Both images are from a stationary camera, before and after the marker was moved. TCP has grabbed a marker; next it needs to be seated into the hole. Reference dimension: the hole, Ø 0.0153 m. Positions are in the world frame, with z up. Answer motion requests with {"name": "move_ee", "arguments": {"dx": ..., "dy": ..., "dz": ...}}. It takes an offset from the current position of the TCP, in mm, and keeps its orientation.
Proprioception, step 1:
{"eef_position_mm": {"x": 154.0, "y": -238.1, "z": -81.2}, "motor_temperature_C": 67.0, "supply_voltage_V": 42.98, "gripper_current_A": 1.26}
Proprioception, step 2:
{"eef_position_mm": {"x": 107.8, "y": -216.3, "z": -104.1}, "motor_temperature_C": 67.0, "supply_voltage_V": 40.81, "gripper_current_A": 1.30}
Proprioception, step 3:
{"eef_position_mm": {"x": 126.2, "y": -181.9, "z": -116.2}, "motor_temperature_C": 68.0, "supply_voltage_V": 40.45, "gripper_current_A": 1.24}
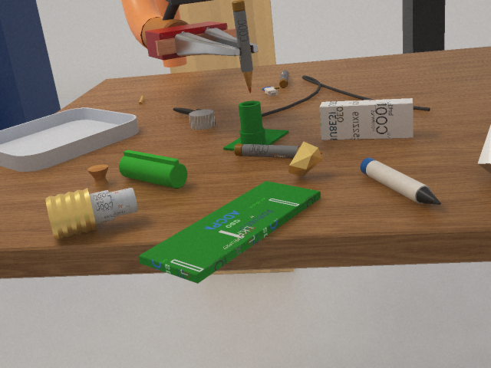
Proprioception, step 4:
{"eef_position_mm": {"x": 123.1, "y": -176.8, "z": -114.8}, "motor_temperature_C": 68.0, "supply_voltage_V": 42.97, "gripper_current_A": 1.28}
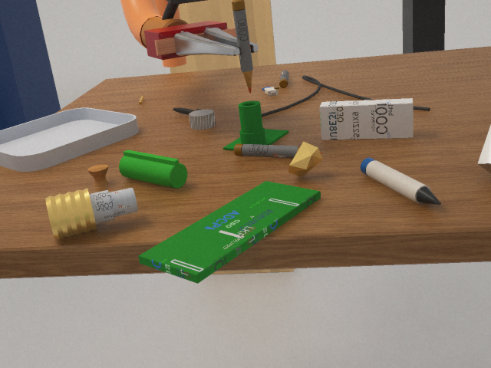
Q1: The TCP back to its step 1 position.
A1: {"name": "move_ee", "arguments": {"dx": 30.9, "dy": -61.3, "dz": 33.6}}
